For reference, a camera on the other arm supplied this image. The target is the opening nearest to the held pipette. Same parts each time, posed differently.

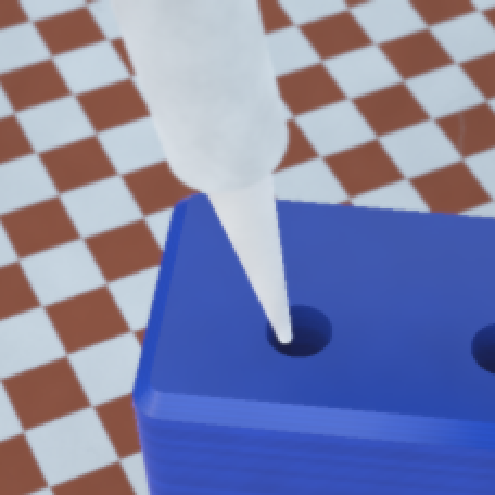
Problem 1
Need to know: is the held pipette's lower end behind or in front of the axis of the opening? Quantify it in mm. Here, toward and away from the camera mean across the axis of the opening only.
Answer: In front, 5.7 mm
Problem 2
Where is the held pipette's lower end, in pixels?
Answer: (285, 337)
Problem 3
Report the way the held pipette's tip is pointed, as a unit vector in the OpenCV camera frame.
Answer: [0.14, 0.42, 0.90]

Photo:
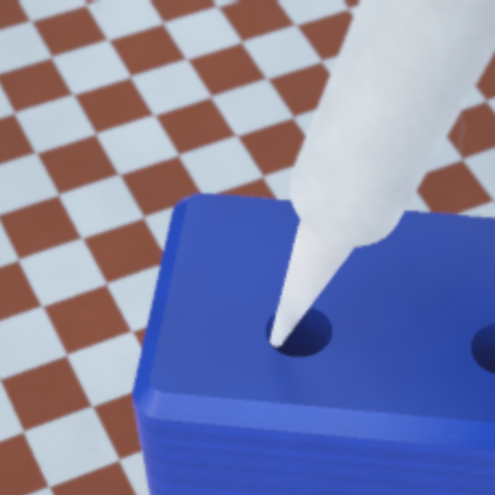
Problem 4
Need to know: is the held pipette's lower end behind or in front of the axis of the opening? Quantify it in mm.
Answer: In front, 2.0 mm
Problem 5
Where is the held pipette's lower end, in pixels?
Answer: (276, 340)
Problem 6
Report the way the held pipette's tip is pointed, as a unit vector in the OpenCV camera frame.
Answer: [-0.24, 0.31, 0.92]

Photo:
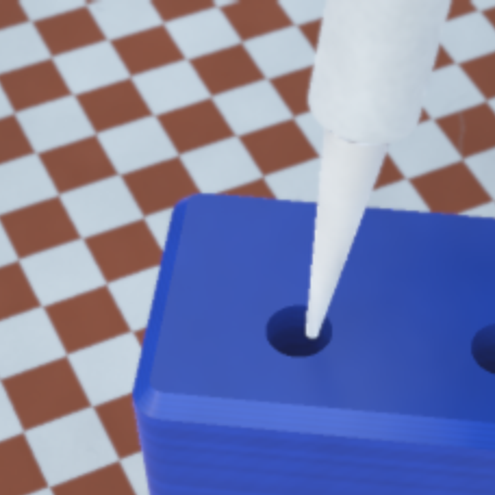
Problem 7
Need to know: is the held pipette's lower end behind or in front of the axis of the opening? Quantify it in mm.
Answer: In front, 1.0 mm
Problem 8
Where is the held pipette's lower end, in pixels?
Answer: (311, 333)
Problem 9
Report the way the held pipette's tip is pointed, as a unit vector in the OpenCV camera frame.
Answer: [-0.17, 0.58, 0.80]
